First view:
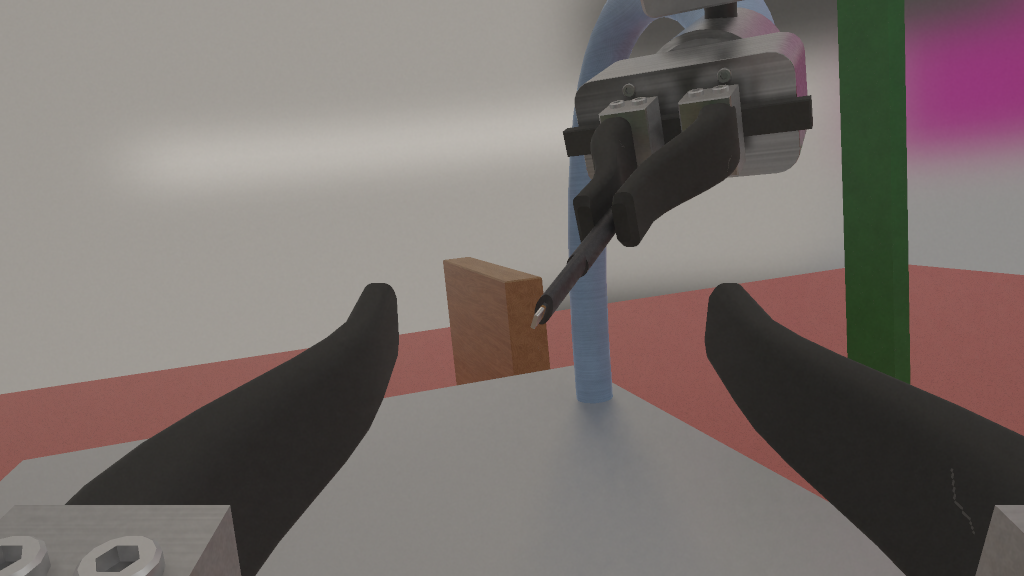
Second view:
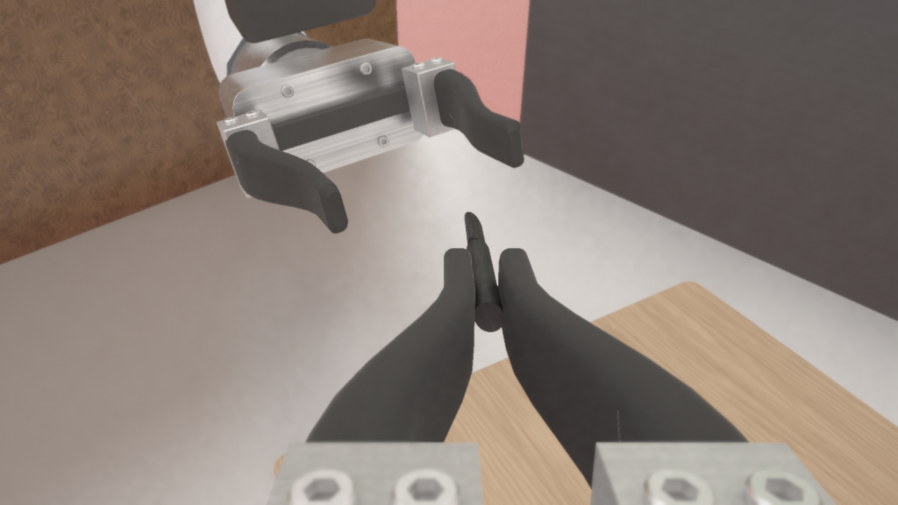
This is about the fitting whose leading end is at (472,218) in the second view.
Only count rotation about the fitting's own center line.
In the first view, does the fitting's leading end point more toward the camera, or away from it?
toward
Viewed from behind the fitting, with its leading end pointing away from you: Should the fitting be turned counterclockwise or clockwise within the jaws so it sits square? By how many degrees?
28.2 degrees clockwise
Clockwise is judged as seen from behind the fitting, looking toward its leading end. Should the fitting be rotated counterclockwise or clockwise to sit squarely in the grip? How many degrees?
28.2 degrees clockwise
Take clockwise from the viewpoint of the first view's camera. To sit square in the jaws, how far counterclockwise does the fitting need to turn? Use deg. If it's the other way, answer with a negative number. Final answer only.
28.2
